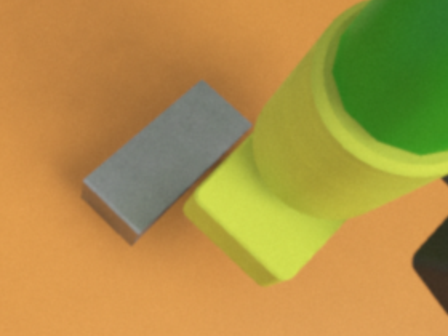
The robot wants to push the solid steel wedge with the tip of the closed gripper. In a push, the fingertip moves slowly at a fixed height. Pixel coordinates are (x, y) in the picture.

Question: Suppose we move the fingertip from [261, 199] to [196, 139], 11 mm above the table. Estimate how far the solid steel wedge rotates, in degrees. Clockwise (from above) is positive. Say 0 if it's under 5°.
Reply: -22
